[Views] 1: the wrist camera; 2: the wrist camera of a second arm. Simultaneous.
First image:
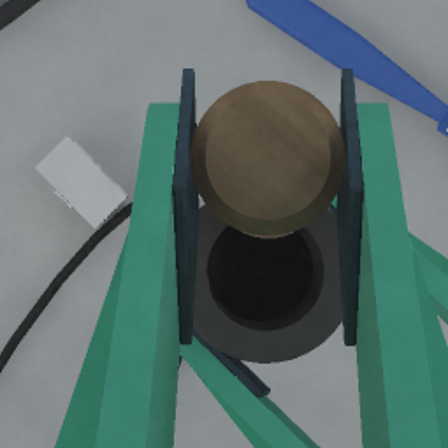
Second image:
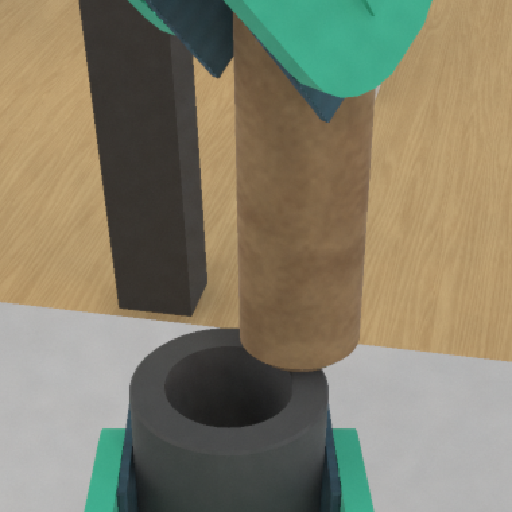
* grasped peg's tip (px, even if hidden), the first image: [267, 181]
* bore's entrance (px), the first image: [265, 271]
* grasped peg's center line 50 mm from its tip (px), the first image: [267, 161]
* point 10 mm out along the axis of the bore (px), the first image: [268, 273]
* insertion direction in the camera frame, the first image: [-0.01, 0.09, 1.00]
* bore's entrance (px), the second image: [229, 385]
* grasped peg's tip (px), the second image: [299, 343]
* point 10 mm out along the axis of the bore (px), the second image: [229, 322]
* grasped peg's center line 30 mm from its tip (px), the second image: [303, 135]
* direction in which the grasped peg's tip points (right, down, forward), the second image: [0.02, 0.77, 0.63]
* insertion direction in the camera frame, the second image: [0.00, 0.76, 0.66]
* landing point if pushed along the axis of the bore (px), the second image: [299, 345]
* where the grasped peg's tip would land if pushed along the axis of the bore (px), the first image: [267, 182]

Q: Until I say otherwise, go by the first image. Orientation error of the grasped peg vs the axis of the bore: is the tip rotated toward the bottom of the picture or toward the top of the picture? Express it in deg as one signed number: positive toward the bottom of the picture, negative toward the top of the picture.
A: 0.2

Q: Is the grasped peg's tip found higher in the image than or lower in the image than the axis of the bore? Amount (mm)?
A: higher, 12.7 mm

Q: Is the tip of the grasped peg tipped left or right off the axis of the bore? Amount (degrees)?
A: right, 2.1 degrees

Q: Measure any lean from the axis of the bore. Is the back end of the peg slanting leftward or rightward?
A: It slants leftward.

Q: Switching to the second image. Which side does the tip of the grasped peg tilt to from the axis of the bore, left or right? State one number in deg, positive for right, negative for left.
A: 1.4

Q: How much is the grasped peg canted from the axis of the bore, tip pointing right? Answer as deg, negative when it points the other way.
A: 1.4
